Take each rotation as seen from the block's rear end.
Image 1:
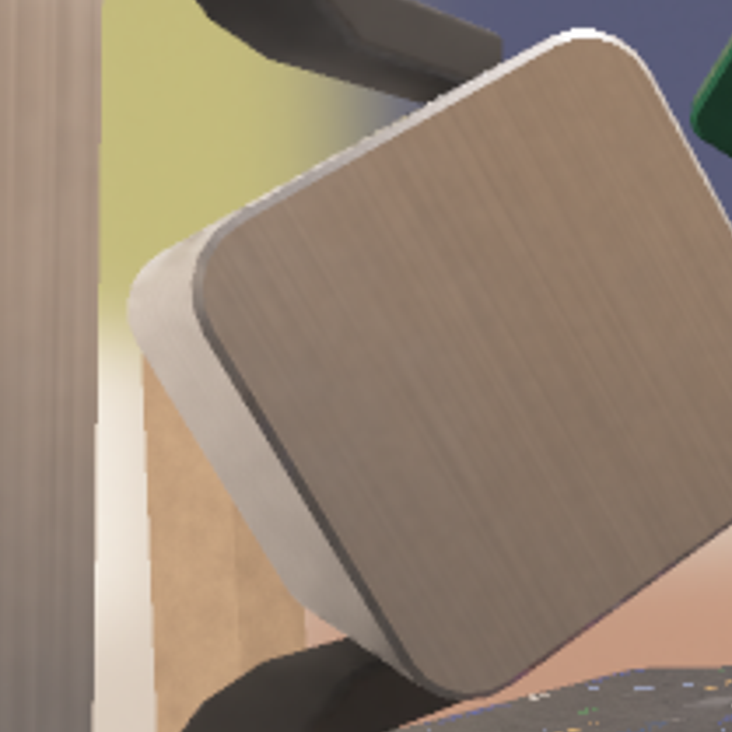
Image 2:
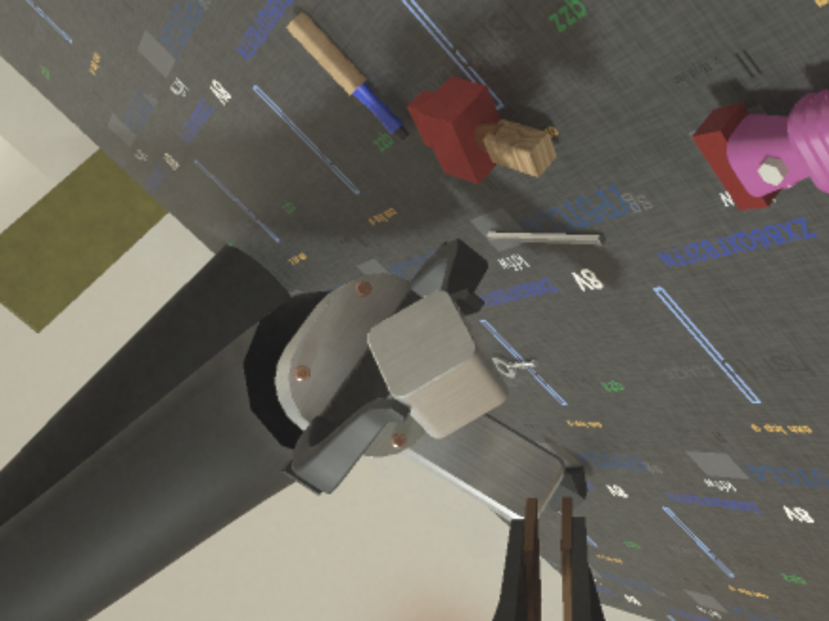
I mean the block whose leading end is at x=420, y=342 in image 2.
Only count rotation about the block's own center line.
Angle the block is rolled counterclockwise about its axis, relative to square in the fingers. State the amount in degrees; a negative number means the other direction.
+31
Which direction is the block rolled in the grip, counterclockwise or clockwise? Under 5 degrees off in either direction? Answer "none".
Counterclockwise
